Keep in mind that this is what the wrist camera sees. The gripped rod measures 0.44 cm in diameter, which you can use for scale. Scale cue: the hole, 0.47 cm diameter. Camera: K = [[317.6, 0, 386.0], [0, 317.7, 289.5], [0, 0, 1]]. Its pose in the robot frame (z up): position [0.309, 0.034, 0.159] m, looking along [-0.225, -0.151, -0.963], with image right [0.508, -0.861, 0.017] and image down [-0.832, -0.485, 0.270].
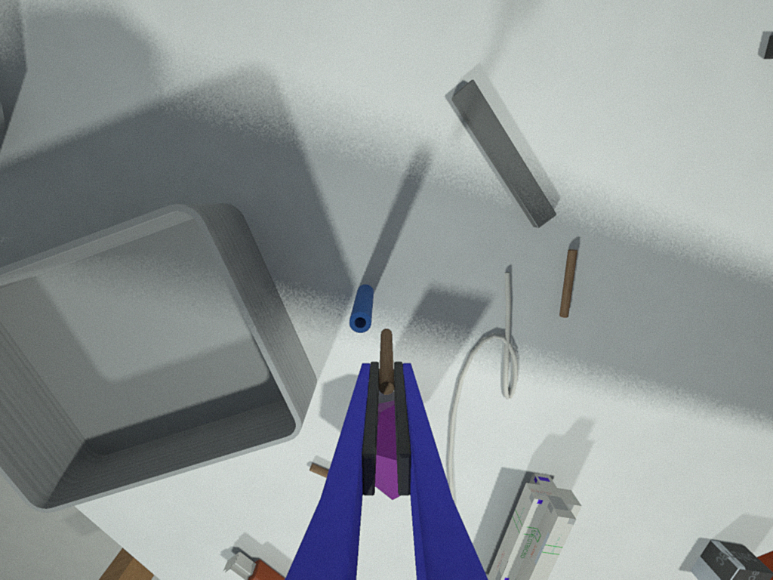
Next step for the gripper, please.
Shift the gripped rod 10 mm to the left and 1 mm nearer to the camera. Then guide it straight in.
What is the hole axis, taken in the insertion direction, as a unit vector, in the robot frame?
[0.00, 0.00, -1.00]
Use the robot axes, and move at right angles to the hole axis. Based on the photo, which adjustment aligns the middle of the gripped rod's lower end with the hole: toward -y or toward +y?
+y
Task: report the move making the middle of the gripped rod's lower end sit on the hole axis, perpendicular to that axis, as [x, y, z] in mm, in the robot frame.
[-3.6, 9.7, 0.0]
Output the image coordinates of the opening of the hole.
(360, 322)
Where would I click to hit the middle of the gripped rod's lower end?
(386, 333)
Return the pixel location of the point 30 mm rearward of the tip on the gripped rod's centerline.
(386, 376)
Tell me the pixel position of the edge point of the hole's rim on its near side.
(360, 317)
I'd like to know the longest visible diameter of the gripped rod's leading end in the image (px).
12 px
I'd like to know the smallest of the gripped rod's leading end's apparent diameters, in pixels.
11 px
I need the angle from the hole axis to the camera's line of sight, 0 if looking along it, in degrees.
22 degrees
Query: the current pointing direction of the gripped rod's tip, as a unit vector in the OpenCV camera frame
[0.00, -0.28, 0.96]
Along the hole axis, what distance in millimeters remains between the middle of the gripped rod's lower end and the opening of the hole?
7 mm
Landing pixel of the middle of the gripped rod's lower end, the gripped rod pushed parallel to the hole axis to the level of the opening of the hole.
(386, 326)
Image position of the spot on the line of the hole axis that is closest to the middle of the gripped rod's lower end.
(359, 329)
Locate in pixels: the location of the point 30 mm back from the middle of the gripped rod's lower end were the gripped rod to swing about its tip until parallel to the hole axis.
(388, 376)
